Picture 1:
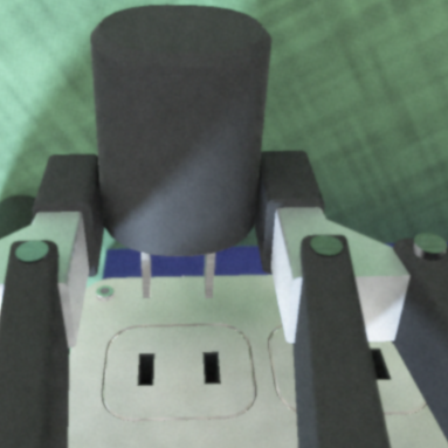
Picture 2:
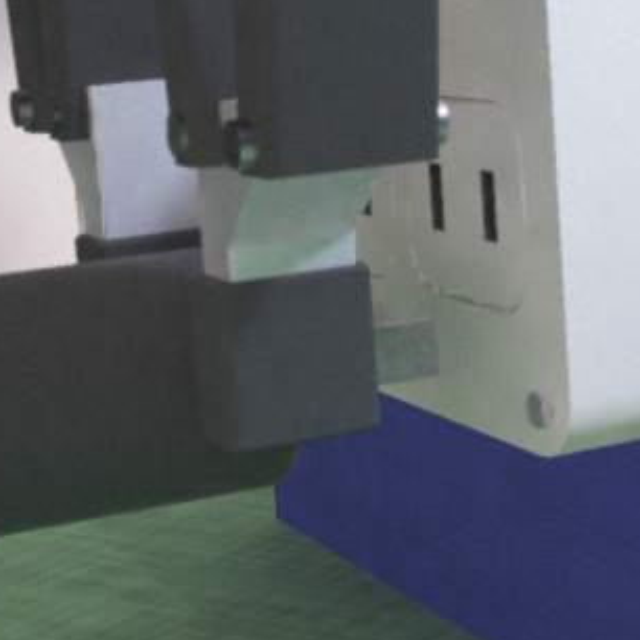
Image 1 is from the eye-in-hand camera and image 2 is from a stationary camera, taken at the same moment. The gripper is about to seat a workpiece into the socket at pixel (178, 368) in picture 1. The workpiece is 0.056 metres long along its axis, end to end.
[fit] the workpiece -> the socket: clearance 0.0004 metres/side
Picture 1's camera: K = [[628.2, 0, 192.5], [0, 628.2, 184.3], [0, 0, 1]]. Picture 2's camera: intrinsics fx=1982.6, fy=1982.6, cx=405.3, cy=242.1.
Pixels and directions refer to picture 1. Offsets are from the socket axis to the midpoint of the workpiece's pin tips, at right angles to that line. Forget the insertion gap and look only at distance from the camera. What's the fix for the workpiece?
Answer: Move it toward the camera.
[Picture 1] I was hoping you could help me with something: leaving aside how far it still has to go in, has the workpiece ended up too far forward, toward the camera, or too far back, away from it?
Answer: back
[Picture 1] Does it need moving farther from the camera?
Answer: No.
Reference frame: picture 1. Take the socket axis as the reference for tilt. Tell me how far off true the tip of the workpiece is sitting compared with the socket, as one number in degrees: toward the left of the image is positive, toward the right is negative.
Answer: 1.6°
